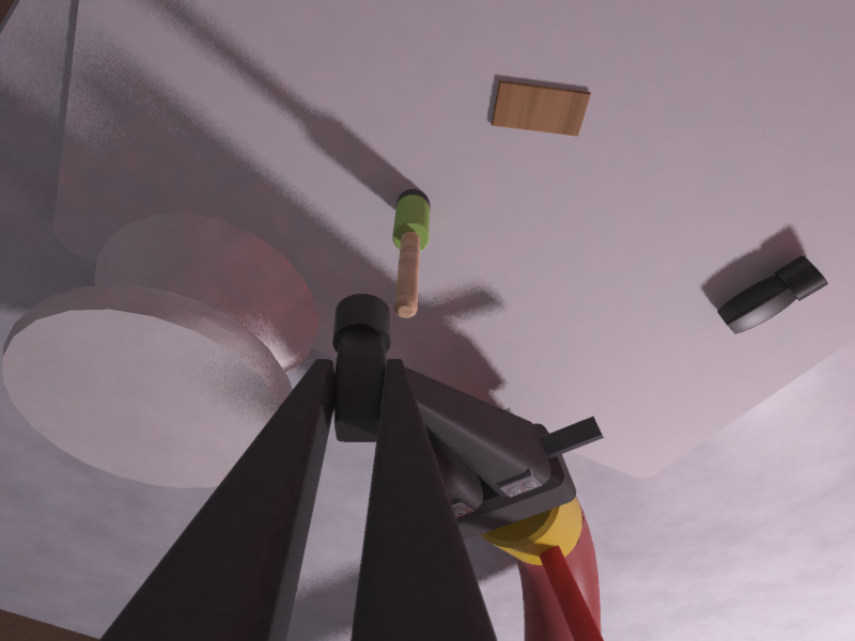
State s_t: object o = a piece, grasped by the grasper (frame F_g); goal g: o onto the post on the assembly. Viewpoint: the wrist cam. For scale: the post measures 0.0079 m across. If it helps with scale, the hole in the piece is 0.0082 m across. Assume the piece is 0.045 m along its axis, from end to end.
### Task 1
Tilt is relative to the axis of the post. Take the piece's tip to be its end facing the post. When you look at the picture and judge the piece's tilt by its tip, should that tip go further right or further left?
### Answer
The tip should go further right.

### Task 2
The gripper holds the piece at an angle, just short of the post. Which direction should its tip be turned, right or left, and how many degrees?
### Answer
Right, 5 degrees

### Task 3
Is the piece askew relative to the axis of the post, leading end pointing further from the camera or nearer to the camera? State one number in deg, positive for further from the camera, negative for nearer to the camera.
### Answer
-6

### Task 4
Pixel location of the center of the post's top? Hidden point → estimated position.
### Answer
(405, 311)

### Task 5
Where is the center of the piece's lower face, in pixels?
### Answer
(362, 313)

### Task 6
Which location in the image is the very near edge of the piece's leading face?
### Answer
(364, 293)

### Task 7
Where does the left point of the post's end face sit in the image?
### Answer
(398, 310)

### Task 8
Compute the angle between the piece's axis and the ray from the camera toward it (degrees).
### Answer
44

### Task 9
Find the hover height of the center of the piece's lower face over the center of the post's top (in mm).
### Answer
1

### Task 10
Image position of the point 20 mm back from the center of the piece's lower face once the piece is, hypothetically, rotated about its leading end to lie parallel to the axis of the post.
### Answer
(355, 354)

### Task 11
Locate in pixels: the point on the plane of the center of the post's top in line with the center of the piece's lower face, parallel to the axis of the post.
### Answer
(363, 310)
